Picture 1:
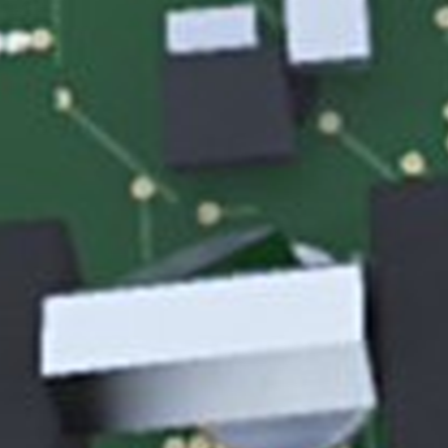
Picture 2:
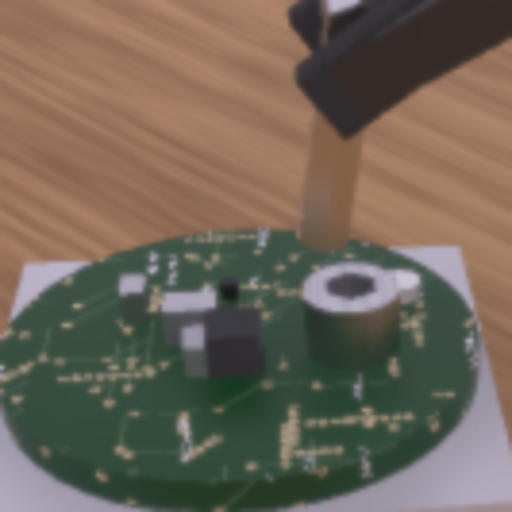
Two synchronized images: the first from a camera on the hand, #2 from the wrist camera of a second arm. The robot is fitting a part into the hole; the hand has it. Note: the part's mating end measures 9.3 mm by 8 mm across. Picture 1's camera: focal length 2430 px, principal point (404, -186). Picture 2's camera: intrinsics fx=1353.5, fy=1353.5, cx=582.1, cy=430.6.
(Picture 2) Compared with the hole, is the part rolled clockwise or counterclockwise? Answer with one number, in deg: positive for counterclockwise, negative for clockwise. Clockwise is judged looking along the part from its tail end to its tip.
1
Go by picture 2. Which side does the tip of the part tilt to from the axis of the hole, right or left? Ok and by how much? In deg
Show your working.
Tip at (321, 241)
30 mm back along its center line: (344, 79)
If it were straight, that would be at (310, 70)
The difference has a component of 32.8 px right
At about 6.49 px/mm, that's 32.8 / 6.49 = 5.1 mm
Its tail end leans asin(5.1 / 30) = 10° that way, so its tip points left
Answer: 10° left
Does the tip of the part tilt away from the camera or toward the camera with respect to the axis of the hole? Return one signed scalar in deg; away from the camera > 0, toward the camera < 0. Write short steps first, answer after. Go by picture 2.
If it were straight, the part would be seen about 62° from end-on
It's seen about 58° from end-on
Its tail end leans 62 - 58 = 4° toward the camera, so its tip points away from the camera
Answer: 4
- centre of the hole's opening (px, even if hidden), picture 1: (276, 351)
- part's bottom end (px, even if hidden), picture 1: (255, 284)
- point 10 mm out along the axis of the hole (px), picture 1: (264, 345)
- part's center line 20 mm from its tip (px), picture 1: (204, 315)
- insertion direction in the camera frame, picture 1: [0.04, 0.26, 0.96]
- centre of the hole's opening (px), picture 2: (350, 285)
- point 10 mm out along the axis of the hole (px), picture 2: (348, 234)
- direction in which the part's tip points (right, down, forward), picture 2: [-0.24, 0.75, 0.61]
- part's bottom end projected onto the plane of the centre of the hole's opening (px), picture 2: (324, 288)
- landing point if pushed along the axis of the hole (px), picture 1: (266, 292)
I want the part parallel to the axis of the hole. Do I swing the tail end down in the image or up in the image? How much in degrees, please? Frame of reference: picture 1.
10° up
